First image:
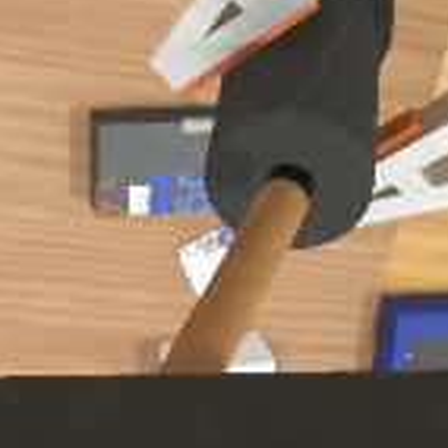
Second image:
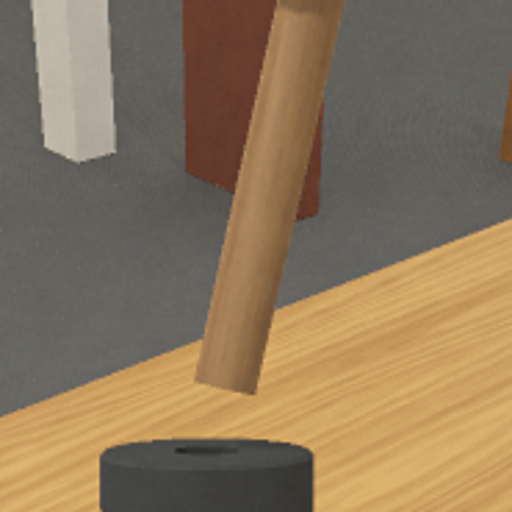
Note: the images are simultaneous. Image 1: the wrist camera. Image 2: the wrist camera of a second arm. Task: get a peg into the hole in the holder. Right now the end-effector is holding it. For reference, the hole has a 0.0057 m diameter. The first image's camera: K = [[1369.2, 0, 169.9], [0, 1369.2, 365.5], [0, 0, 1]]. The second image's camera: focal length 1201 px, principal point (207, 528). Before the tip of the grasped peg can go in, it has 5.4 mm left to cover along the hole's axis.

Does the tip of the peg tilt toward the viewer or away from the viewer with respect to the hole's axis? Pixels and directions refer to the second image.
Toward
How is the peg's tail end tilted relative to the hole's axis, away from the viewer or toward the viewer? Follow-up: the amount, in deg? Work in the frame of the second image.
3 degrees away
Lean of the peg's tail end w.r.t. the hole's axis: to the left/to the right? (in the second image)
Right
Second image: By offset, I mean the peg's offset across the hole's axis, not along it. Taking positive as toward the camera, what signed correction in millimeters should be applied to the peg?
-1.0 mm
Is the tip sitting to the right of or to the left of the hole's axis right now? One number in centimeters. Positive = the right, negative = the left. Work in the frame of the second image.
0.15
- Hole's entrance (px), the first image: (288, 185)
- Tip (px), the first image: (283, 201)
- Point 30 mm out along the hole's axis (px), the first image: (266, 378)
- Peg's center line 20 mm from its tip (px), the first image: (229, 302)
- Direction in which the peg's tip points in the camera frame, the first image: [0.32, -0.56, 0.76]
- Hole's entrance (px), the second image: (206, 450)
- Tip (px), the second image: (224, 388)
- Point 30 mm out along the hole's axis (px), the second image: (204, 84)
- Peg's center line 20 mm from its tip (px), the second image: (277, 150)
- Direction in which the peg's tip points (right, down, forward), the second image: [-0.22, 0.97, 0.13]
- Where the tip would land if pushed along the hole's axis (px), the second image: (224, 451)
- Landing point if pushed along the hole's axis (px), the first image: (286, 171)
